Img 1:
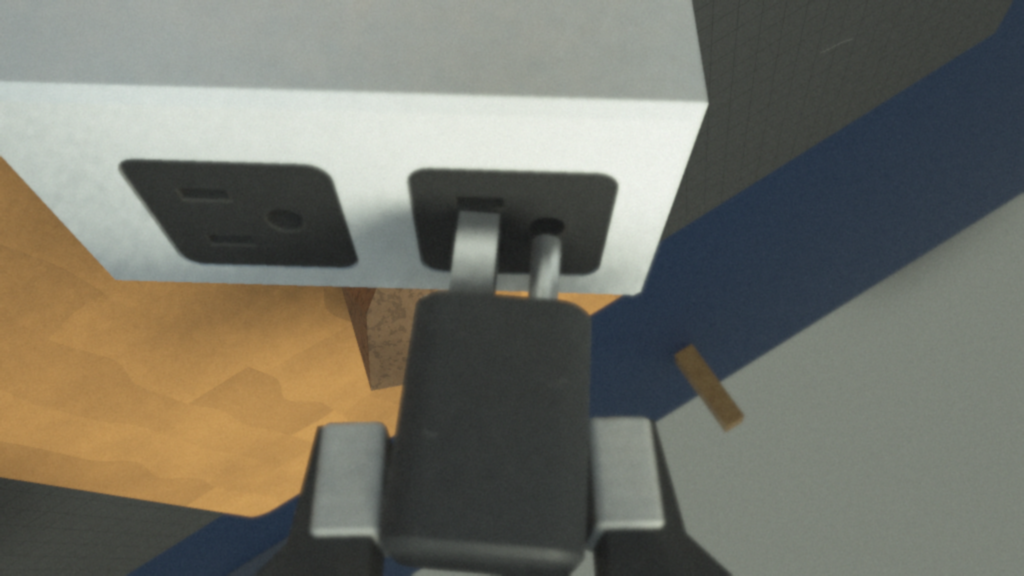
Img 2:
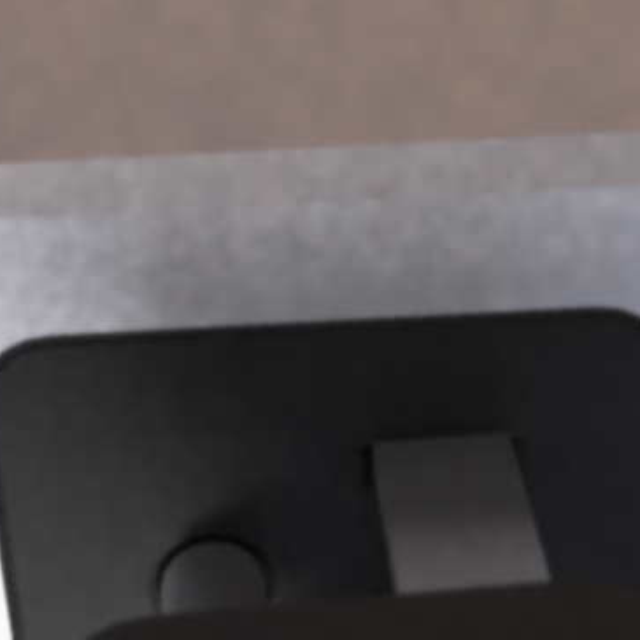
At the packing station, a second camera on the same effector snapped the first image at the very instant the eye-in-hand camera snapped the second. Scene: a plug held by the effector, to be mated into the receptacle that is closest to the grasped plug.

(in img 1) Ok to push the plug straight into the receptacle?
No. Tilt the plug's rear end 3° right, pivoting on its tip. Shift the plug 1.5 mm towards the camera. Then push it straight in.
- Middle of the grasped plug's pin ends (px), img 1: (511, 237)
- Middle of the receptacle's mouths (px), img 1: (511, 228)
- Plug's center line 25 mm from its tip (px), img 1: (498, 378)
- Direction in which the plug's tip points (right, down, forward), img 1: [0.08, -0.88, 0.47]
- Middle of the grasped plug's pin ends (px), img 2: (336, 567)
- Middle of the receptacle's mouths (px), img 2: (337, 580)
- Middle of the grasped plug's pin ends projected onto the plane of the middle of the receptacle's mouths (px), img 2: (335, 556)
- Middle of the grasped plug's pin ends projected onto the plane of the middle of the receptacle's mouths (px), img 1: (511, 233)
